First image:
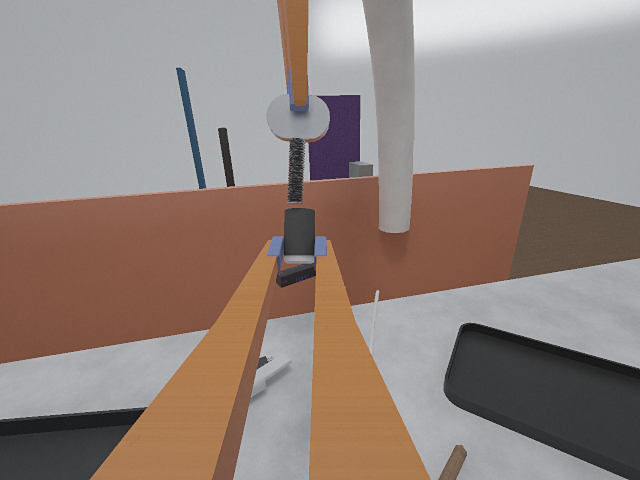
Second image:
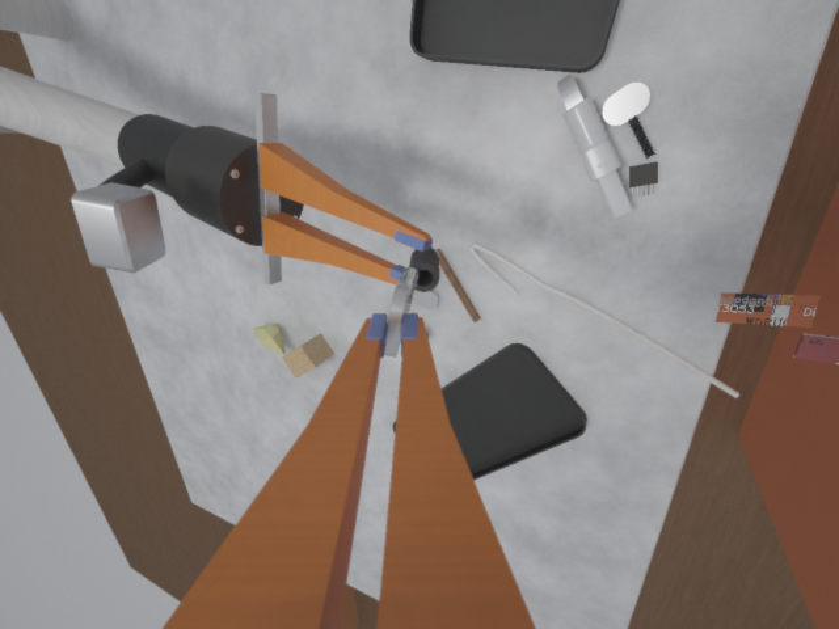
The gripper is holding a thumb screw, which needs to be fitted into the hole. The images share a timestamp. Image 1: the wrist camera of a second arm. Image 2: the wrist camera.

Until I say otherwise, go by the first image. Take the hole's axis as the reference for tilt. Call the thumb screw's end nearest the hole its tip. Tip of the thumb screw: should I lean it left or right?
Right.

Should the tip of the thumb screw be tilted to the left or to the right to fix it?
The tip should be tilted to the right.

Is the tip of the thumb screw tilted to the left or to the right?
The tip is tilted to the left.

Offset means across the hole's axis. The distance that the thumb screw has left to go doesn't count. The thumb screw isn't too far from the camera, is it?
No, it isn't.

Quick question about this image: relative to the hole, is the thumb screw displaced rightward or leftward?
It's displaced leftward.

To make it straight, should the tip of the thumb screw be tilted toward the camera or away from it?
The tip should be tilted 4° toward the camera.

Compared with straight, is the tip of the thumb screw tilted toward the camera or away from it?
The tip is tilted 4° away from the camera.

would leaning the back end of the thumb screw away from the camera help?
yes
